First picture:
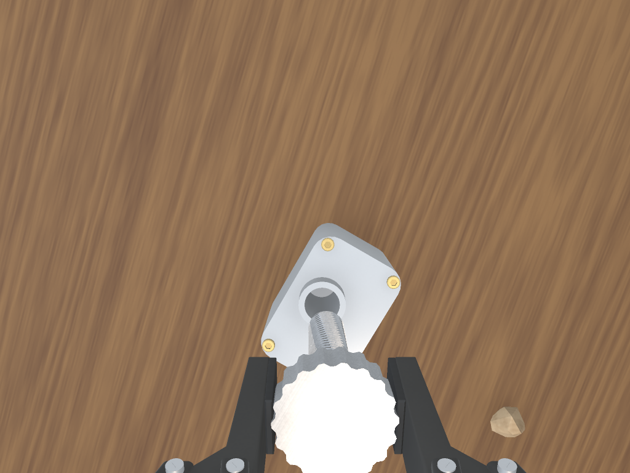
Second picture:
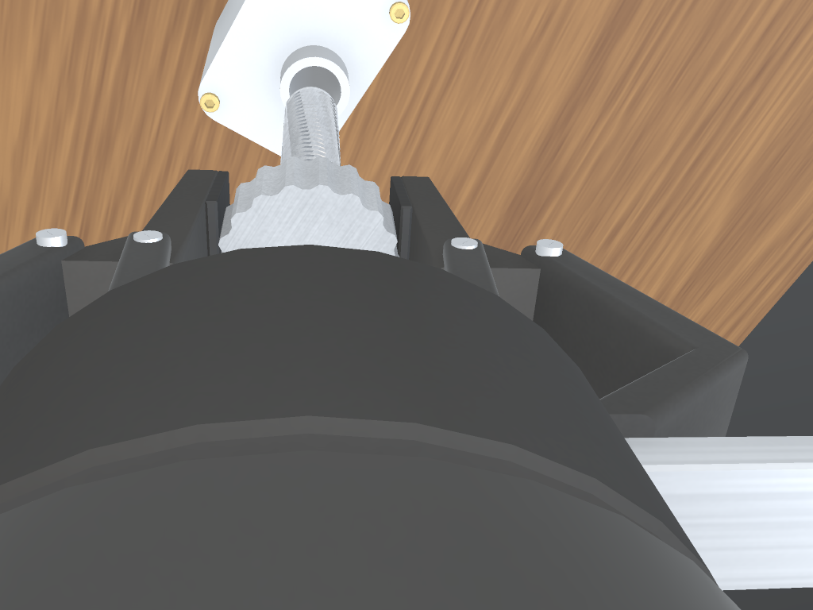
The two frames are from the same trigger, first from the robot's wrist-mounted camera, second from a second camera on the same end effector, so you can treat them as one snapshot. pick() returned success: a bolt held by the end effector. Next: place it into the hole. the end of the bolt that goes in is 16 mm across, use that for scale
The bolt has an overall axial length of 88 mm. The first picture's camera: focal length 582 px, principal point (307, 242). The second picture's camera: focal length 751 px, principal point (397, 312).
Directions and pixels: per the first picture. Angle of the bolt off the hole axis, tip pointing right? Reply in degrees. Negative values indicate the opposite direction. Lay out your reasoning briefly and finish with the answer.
Tip at (326, 327)
50 mm back along its center line: (330, 372)
If it were straight, that would be at (327, 366)
The difference has a component of 2.5 px right
At about 2.76 px/mm, that's 2.5 / 2.76 = 0.9 mm
Its rear end leans asin(0.9 / 50) = 1° that way, so its tip points left
Answer: -1
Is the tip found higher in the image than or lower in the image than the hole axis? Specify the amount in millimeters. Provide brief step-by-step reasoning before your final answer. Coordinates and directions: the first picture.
Tip at (326, 327), hole at (322, 305)
Gap along the axis ≈ 24.4 mm
Pushed straight in, it lands at (325, 312)
Its miss has a component of 7.8 px down in the image
Scale that way ≈ 2.0 px/mm
Offset = 7.8 / 2.0 = 3.9 mm
Answer: Lower, 3.9 mm
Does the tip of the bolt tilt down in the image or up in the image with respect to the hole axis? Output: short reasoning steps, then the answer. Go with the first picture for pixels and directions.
Tip at (326, 327)
50 mm back along its center line: (330, 372)
If it were straight, that would be at (327, 366)
The difference has a component of 5.8 px down in the image
At about 2.65 px/mm, that's 5.8 / 2.65 = 2.2 mm
Its rear end leans asin(2.2 / 50) = 3° that way, so its tip points up in the image
Answer: Up
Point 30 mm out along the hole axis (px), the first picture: (322, 322)
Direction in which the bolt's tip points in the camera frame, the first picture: [0.00, -0.19, 0.98]
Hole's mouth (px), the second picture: (315, 91)
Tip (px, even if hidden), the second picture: (311, 110)
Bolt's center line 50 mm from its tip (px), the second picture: (310, 185)
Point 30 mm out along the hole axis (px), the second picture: (317, 131)
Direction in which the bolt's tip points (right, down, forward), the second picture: [-0.09, -0.59, 0.80]
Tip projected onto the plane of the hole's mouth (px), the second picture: (310, 79)
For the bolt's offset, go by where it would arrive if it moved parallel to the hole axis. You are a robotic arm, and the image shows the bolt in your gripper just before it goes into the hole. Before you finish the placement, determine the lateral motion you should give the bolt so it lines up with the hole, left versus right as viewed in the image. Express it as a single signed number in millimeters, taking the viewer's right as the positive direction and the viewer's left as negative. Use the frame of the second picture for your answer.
+1.4 mm
